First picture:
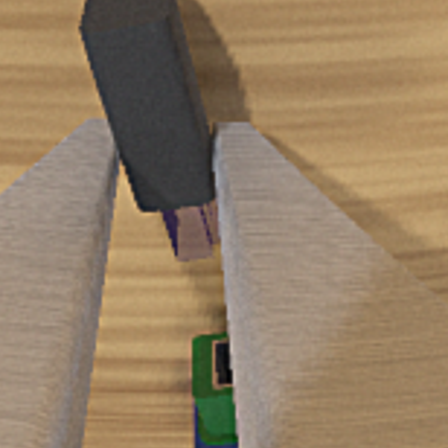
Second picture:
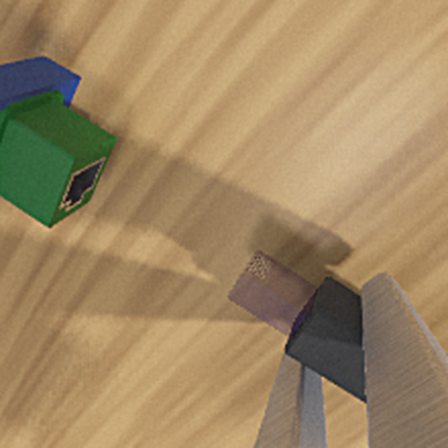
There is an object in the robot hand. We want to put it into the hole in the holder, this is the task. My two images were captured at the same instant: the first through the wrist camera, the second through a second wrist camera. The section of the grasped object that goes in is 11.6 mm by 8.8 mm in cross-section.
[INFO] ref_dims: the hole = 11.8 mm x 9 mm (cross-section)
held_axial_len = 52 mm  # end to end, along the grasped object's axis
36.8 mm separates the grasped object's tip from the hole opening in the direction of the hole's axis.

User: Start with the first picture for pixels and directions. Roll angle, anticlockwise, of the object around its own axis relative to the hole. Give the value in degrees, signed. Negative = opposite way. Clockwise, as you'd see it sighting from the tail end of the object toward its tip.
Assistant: 0
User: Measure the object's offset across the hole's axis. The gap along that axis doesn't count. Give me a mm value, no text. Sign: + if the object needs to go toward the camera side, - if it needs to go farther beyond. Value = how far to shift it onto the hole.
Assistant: 3
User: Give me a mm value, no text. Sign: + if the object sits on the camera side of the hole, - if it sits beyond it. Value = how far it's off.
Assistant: -3
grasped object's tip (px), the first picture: (195, 238)
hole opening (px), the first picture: (232, 361)
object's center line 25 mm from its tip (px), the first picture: (165, 138)
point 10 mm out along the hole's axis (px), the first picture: (223, 335)
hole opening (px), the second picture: (83, 181)
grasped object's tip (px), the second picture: (242, 272)
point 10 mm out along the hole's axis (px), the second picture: (123, 206)
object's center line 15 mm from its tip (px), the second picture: (305, 312)
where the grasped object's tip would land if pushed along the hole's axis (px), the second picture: (91, 176)
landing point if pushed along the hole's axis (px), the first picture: (231, 350)
